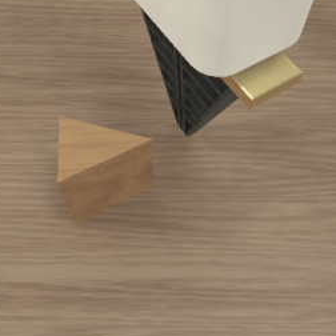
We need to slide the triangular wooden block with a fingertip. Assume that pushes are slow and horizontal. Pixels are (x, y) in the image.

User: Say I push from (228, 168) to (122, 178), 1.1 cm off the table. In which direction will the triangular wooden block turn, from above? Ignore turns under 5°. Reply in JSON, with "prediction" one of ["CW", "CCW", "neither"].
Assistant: {"prediction": "neither"}
